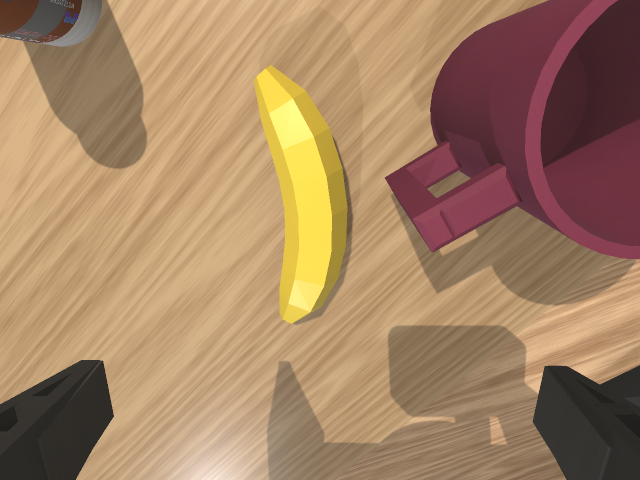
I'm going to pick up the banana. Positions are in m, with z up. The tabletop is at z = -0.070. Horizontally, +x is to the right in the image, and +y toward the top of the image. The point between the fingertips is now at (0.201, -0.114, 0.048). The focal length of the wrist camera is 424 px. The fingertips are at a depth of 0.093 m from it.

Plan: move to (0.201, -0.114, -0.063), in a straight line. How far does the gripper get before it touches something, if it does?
All the way

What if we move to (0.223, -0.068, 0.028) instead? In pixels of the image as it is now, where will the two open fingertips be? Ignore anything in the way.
(213, 165) and (630, 168)

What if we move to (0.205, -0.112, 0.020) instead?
(169, 317) and (507, 321)
